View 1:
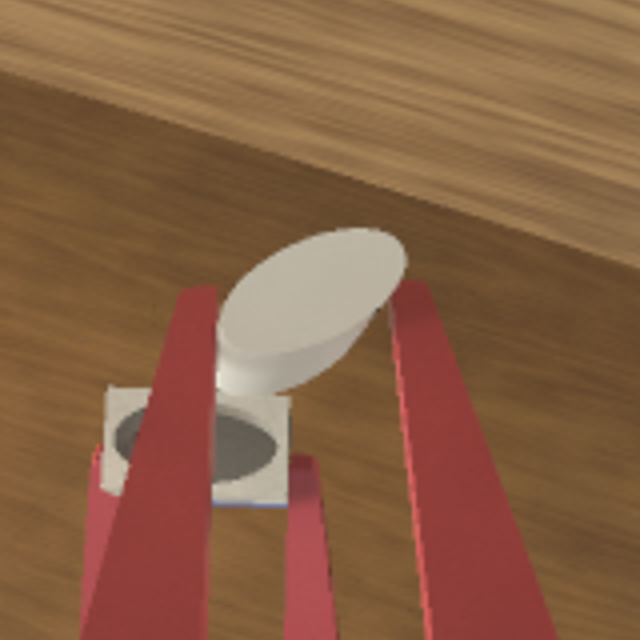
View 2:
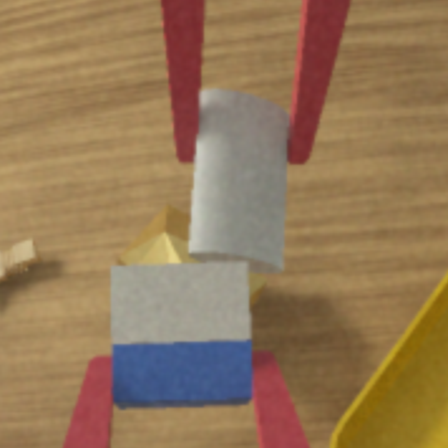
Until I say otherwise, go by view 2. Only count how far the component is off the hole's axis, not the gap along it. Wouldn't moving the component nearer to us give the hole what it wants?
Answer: Yes
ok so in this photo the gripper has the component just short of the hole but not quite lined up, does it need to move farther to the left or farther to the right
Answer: farther to the left
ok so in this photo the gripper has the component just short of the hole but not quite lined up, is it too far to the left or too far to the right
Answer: too far to the right
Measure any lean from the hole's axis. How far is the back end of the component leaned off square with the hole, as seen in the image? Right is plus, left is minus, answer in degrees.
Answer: 6°
